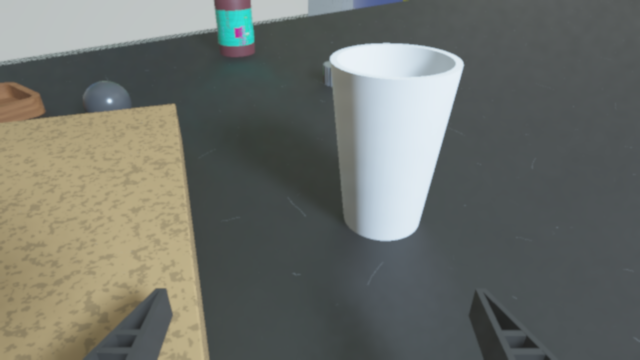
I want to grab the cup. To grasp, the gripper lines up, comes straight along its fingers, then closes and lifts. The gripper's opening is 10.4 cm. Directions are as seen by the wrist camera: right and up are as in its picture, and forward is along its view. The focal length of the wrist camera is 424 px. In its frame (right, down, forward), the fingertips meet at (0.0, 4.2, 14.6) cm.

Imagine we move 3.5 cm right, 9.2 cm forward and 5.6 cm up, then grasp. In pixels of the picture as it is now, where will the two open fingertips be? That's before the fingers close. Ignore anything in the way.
(290, 154) and (475, 154)

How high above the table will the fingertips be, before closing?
5.0 cm

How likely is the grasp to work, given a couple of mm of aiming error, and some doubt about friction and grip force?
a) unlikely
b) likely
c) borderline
b

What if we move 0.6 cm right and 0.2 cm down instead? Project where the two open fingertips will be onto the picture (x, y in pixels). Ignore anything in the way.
(187, 307) and (489, 308)
